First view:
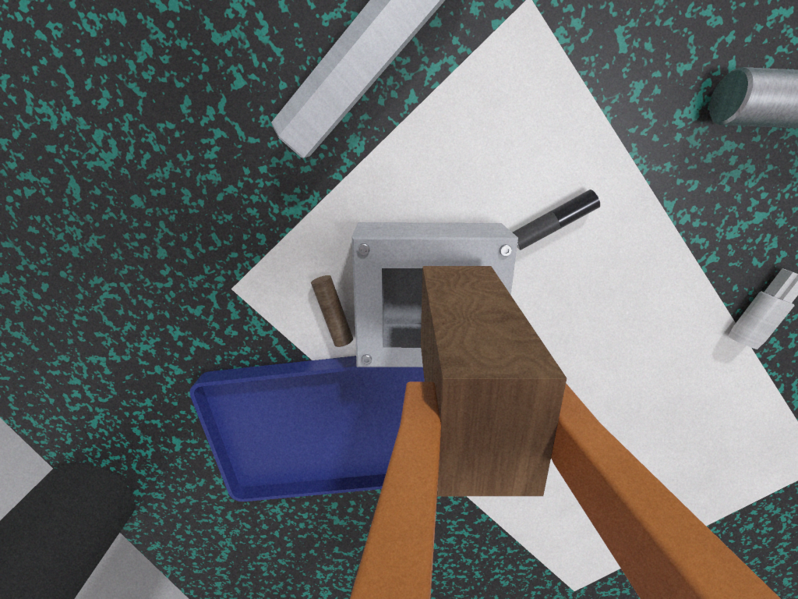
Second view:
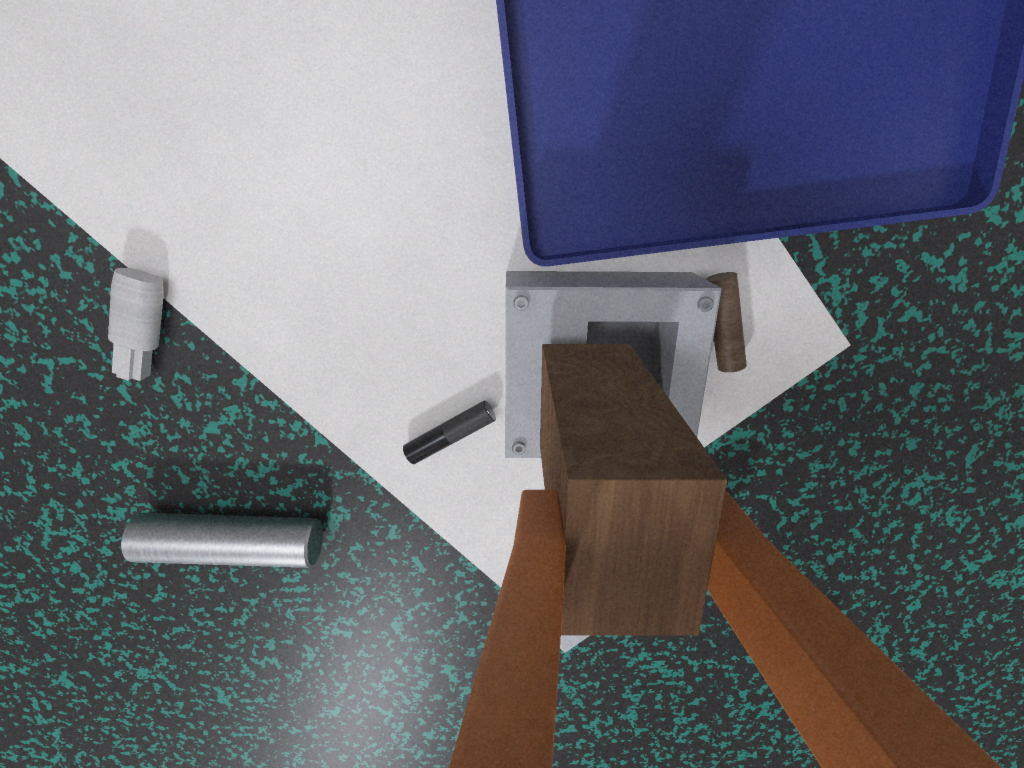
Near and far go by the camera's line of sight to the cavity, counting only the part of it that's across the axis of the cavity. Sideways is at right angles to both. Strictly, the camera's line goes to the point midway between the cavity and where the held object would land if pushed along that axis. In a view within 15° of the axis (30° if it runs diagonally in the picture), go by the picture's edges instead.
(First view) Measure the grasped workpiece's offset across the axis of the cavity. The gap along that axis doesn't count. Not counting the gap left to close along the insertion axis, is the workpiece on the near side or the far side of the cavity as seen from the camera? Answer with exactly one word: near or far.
near
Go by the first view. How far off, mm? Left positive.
-18 mm
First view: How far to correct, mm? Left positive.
18 mm
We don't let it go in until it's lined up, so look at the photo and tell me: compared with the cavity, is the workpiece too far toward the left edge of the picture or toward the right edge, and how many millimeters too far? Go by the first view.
Toward the right edge, 18 mm
